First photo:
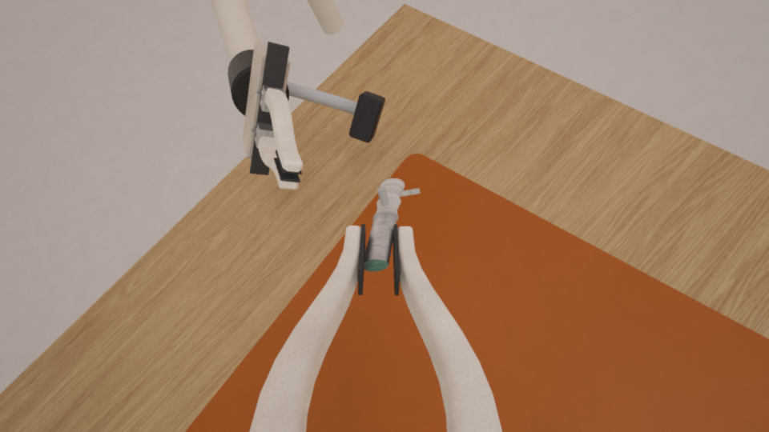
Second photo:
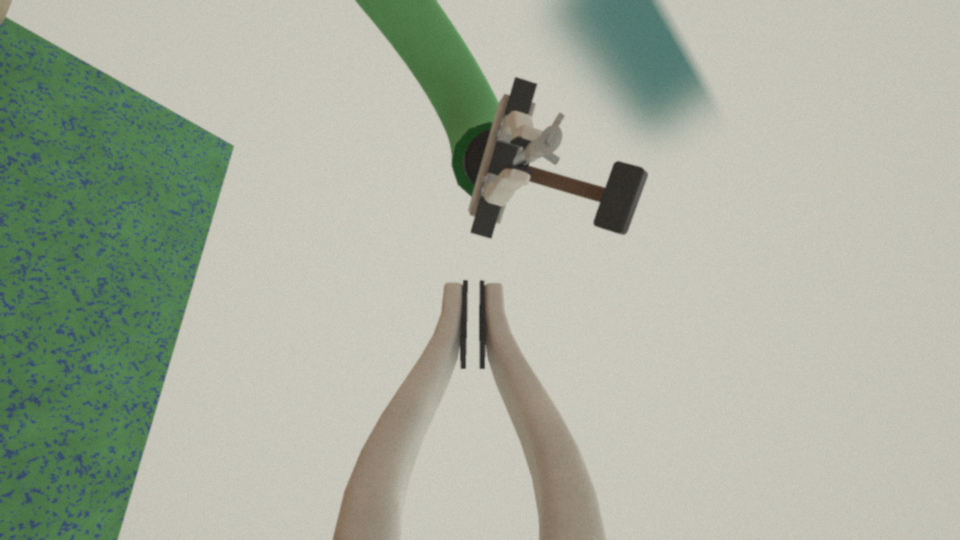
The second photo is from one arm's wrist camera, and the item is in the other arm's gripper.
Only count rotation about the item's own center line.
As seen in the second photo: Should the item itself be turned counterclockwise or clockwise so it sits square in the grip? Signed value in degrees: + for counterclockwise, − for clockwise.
+16

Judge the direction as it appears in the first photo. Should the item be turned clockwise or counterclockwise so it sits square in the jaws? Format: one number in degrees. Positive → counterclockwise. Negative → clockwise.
-16

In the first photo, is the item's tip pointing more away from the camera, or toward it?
Away

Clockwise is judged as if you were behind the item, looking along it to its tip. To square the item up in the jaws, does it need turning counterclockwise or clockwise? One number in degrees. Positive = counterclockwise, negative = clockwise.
-16
